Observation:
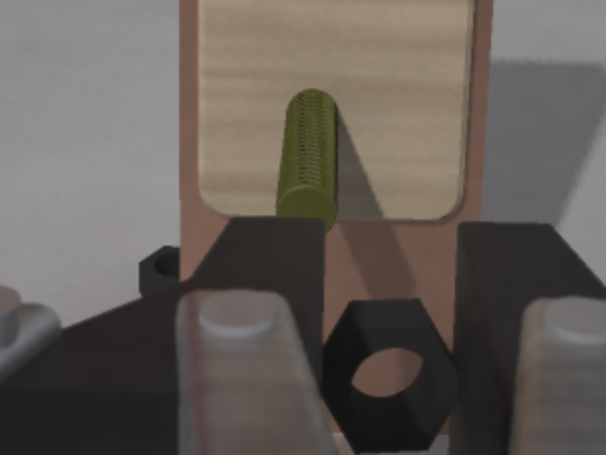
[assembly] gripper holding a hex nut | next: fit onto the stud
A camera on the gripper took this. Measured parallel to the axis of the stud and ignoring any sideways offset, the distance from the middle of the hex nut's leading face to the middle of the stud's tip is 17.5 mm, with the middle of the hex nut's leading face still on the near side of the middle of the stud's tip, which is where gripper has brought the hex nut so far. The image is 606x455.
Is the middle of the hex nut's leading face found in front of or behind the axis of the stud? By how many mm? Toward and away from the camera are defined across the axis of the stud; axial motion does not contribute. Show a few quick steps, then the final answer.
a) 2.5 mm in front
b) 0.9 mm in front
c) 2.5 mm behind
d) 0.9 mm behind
Leading end at (383, 357), stud at (306, 213)
Gap along the axis ≈ 17.5 mm
Pushed straight on, it lands at (376, 237)
Its miss has a component of 23.8 px away from the viewer
Scale that way ≈ 9.59 px/mm
Offset = 23.8 / 9.59 = 2.5 mm
So: c
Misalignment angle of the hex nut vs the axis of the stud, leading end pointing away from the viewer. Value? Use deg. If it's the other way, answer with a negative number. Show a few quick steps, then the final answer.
Leading end at (383, 357)
10 mm back along its center line: (403, 426)
If it were straight, that would be at (387, 448)
The difference has a component of 20.5 px toward the viewer
At about 12.28 px/mm, that's 20.5 / 12.28 = 1.7 mm
Its tail end leans asin(1.7 / 10) = 10° that way, so its leading end points away from the viewer
So: 10
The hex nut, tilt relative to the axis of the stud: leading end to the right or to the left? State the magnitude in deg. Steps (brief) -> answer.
Leading end at (383, 357)
10 mm back along its center line: (403, 426)
If it were straight, that would be at (387, 448)
The difference has a component of 15.7 px to the right
At about 14.2 px/mm, that's 15.7 / 14.2 = 1.1 mm
Its tail end leans asin(1.1 / 10) = 6° that way, so its leading end points to the left
So: 6° left
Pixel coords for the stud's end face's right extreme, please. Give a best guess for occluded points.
(336, 213)
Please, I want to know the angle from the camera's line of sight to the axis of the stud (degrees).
30
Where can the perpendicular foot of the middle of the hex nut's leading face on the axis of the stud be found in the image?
(298, 329)
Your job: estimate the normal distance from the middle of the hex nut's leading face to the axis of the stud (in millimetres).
7.1
